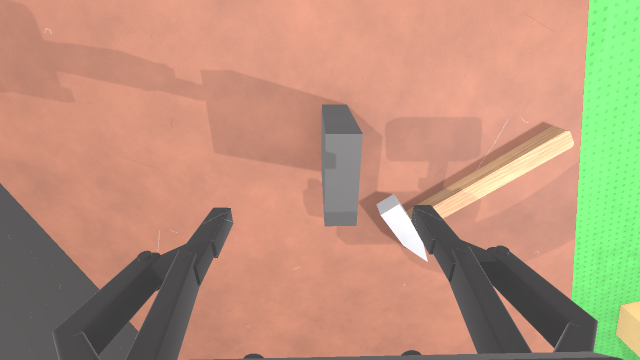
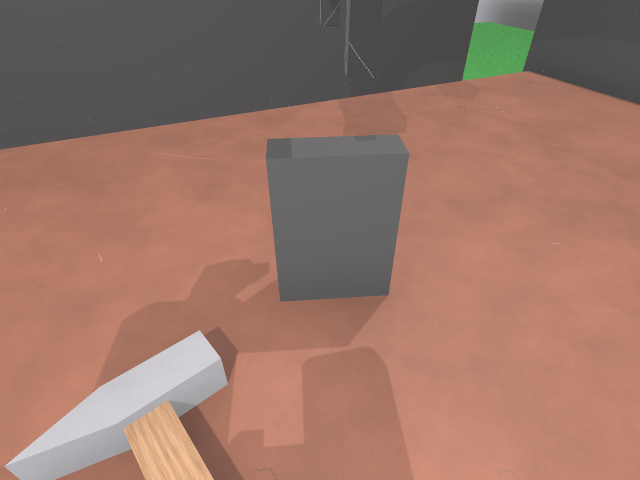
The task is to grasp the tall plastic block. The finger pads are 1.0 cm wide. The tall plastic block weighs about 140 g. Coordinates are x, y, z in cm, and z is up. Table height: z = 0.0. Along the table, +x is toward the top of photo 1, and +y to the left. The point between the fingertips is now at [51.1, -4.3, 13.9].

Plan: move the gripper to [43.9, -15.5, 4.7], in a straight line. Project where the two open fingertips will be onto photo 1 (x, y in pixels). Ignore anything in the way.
[388, 226] and [489, 225]

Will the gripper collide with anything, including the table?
Yes
